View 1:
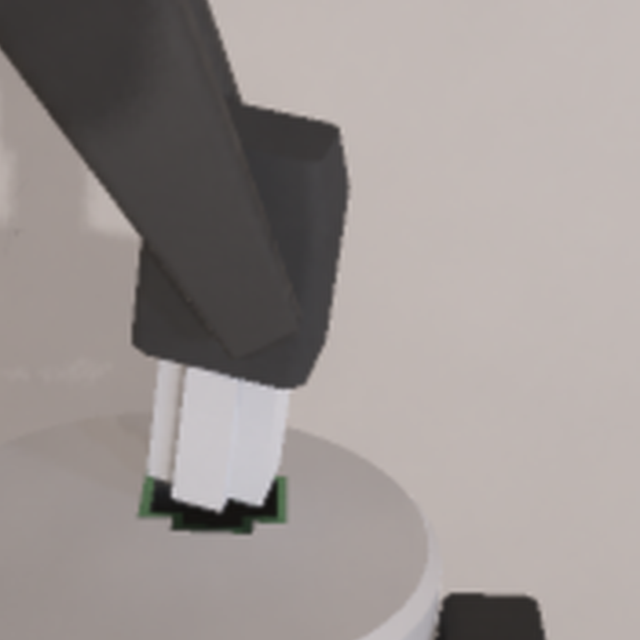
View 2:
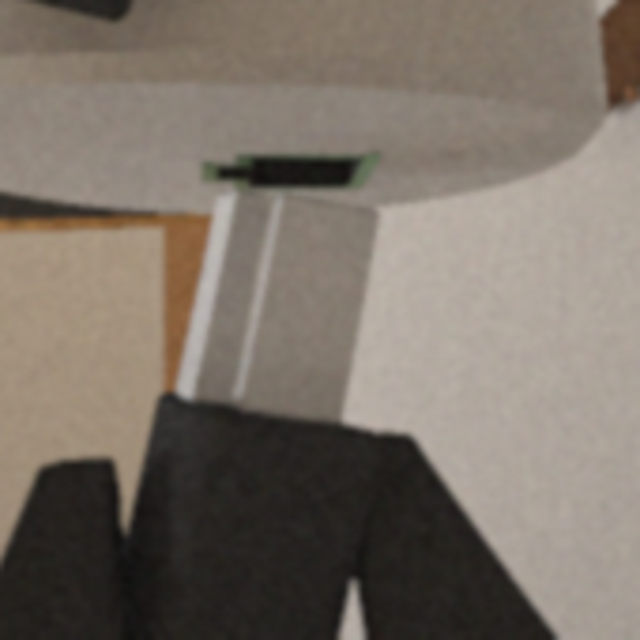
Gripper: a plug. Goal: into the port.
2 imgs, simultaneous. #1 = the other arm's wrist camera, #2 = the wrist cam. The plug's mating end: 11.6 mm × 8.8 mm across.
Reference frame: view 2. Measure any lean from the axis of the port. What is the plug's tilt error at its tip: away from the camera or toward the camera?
The tip is off by 3° toward the camera.
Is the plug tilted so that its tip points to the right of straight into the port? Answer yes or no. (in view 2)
yes
